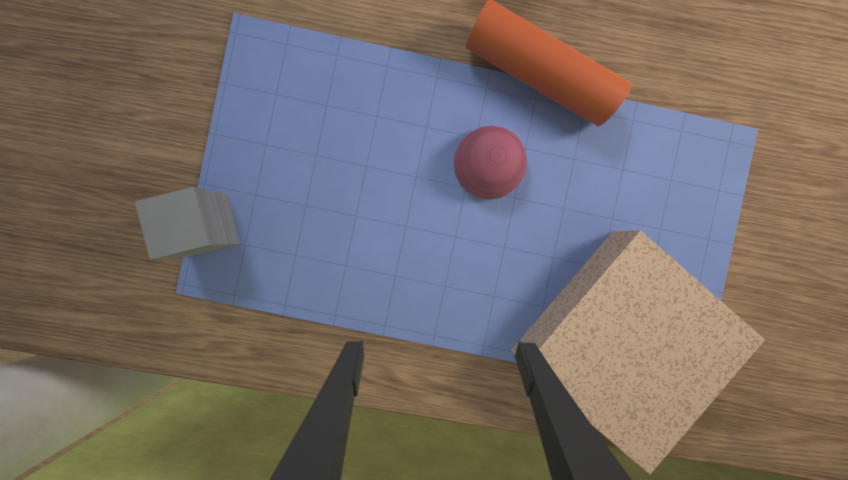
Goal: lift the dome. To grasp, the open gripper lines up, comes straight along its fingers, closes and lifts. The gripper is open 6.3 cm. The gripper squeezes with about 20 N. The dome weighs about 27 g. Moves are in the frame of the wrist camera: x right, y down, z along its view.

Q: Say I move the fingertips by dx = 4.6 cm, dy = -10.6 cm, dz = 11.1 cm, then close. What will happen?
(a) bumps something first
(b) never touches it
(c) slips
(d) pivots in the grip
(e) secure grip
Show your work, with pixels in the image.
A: Open fingertips: (452, 156) and (536, 158)
Their height above the table: 1.1 cm
Way in: clear.
The fingers overlap it by 1.9 cm from their tips.
Width at the pads: 5.1 cm
Once gripped, the pads press on it about 25° from head-on.
Weight: about 27 g
Center of mass: (492, 160)
The pads can hold that.
Answer: e
